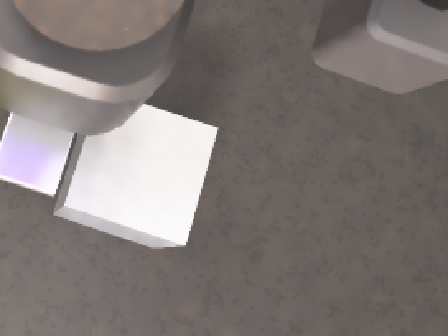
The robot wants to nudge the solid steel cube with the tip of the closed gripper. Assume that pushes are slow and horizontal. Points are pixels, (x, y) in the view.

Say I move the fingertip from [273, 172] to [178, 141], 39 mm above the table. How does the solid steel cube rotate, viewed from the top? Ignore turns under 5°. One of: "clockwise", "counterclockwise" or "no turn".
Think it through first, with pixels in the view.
In the view, it goes mostly left.
The center of mass is at [128, 174]. Projected to the push's height, it's at [137, 169].
The push's line passes above the center of mass.
Pushing left, above the center of mass, turns it counterclockwise.
Answer: counterclockwise
